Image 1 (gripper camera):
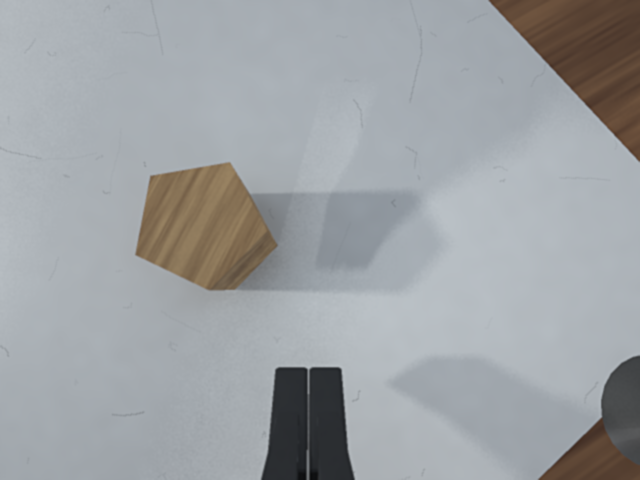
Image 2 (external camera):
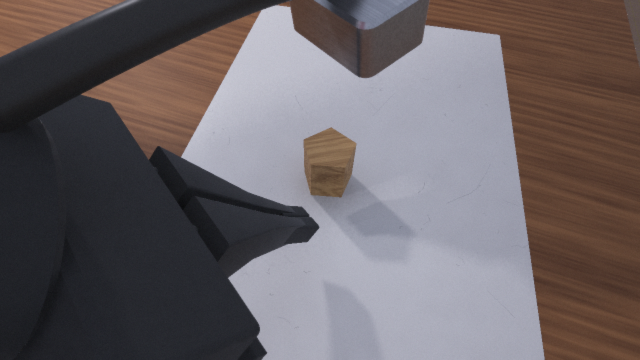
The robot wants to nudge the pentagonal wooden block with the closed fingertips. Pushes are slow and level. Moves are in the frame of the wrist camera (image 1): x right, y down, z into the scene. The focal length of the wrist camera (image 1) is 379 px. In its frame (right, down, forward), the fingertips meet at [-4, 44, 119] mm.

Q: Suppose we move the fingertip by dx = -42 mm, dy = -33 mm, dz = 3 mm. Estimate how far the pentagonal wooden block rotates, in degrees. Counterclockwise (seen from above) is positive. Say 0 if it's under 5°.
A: -28

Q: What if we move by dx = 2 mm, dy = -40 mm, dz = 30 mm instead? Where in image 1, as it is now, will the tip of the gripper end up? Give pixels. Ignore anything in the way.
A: [316, 251]

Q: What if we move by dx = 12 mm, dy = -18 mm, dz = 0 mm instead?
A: [345, 322]
